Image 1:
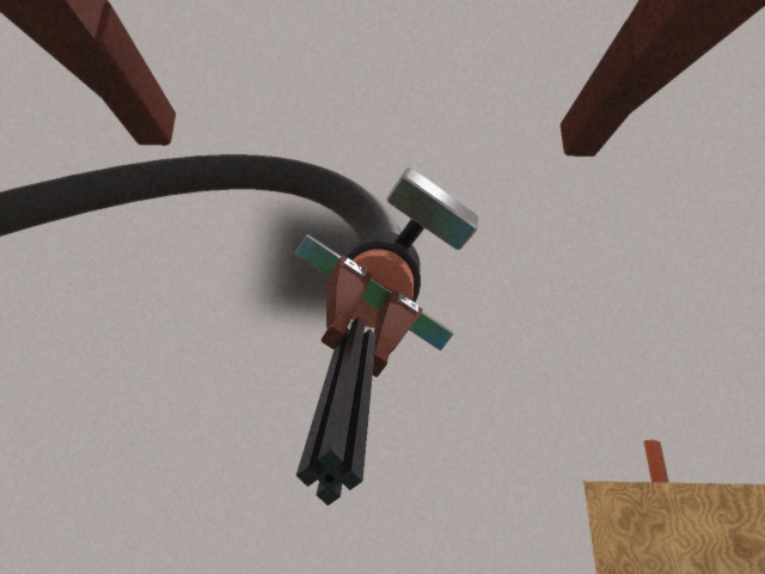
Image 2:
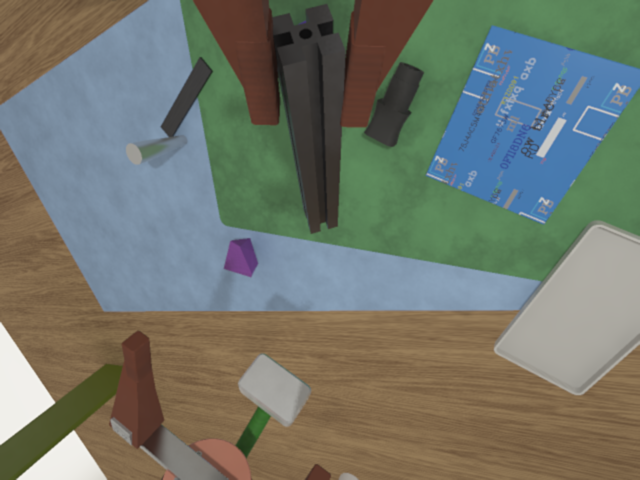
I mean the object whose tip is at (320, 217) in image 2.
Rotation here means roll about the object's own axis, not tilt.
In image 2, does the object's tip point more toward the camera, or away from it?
away

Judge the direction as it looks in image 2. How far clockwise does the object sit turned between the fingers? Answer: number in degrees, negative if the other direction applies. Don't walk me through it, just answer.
-16
